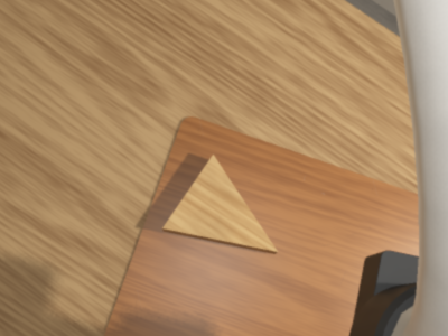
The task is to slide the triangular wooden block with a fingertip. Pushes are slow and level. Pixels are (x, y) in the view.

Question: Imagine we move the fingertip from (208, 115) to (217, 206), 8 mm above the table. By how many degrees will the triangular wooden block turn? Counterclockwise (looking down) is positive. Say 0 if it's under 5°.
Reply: 0
